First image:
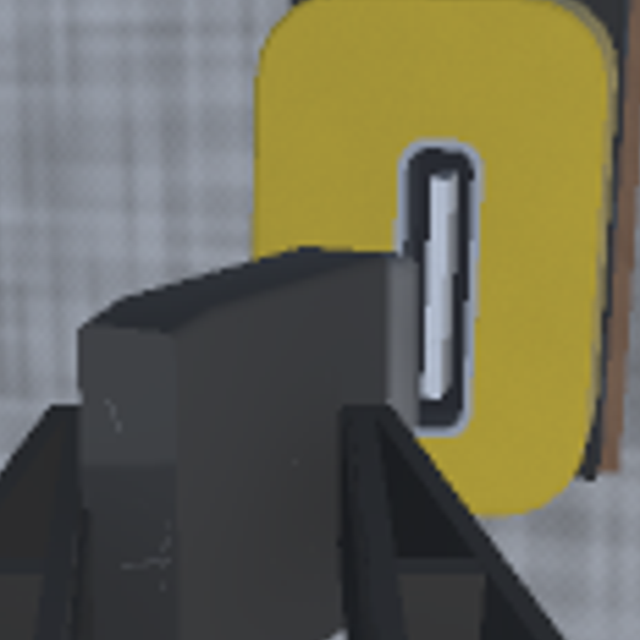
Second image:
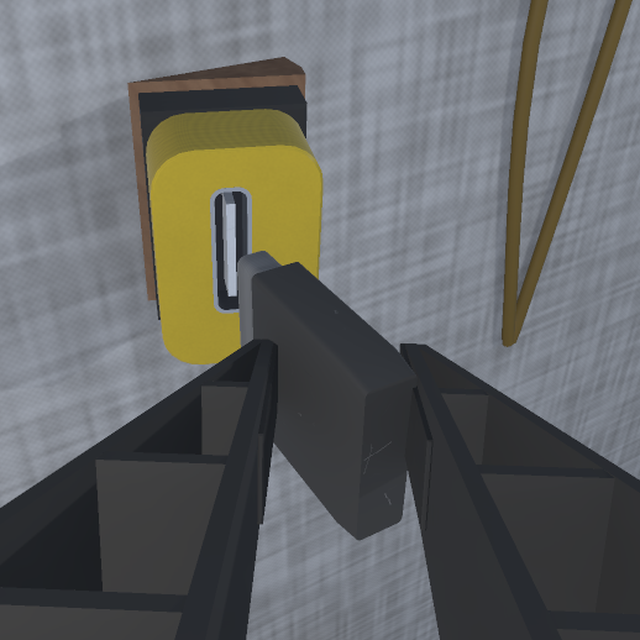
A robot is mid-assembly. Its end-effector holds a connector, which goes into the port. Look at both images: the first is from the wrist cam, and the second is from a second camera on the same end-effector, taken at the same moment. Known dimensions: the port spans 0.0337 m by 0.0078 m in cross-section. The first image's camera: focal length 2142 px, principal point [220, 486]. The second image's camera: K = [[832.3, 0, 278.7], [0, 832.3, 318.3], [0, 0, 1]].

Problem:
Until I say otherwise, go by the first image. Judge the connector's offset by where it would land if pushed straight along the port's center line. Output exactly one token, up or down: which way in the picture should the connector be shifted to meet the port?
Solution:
up

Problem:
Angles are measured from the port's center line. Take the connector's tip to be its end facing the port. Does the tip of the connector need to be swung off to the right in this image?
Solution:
No.

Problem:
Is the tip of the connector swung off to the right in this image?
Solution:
Yes.
